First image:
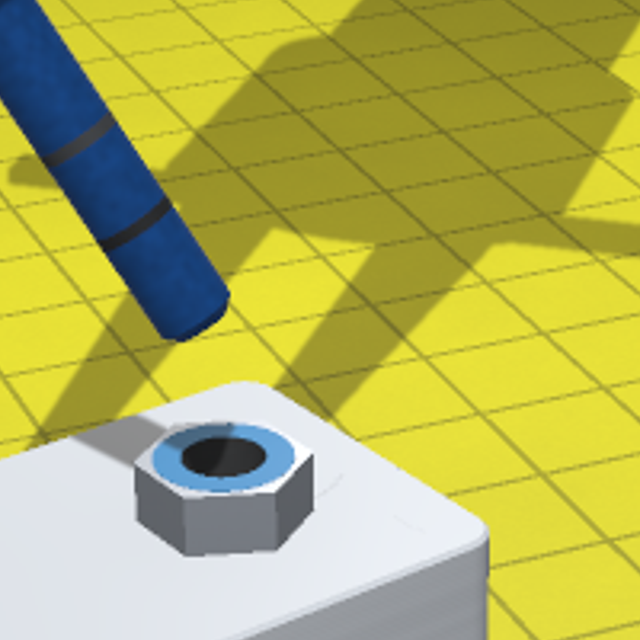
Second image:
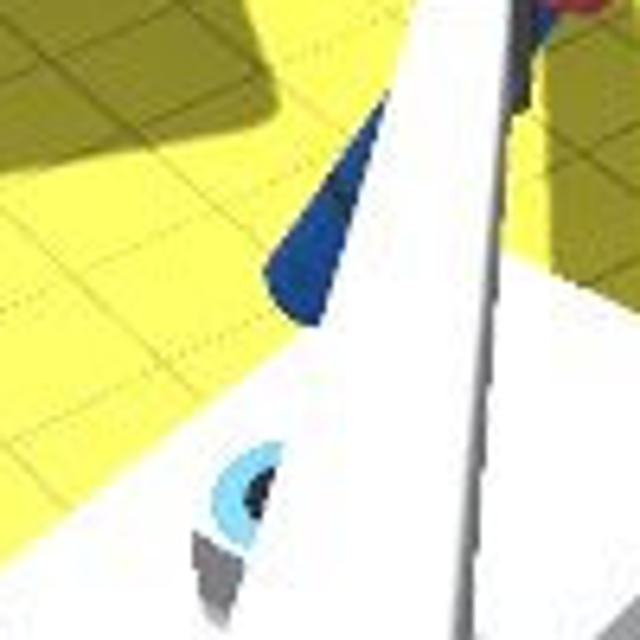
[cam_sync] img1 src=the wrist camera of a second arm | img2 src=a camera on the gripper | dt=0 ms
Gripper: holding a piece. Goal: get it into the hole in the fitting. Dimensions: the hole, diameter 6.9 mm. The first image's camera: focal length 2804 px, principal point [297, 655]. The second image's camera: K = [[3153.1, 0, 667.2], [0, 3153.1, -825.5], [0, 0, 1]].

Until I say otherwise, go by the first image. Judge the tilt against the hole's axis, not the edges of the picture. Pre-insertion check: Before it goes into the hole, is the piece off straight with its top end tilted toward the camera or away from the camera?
Its top end is tilted 11° away from the camera.
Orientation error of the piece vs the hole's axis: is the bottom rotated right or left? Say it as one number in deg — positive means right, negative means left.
31
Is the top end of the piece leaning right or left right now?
Left
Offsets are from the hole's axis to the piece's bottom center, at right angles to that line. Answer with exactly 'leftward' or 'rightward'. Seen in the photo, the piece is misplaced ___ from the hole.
leftward
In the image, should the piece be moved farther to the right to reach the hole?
Yes
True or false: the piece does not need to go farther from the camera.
False
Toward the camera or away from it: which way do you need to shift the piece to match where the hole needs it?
Away
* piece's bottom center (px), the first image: [202, 325]
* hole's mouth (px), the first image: [223, 457]
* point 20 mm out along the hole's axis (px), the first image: [214, 224]
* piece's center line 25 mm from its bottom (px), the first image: [16, 47]
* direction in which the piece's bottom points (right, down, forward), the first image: [0.54, 0.78, 0.32]
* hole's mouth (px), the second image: [297, 495]
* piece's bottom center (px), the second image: [298, 301]
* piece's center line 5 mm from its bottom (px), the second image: [337, 245]
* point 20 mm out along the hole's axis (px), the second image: [286, 238]
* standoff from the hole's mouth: 12.9 mm
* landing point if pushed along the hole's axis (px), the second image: [305, 464]
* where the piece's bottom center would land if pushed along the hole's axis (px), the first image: [208, 474]
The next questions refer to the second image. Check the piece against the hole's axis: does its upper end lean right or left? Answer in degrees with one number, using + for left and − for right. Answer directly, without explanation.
-33
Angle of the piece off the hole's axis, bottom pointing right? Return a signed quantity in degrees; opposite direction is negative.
-33
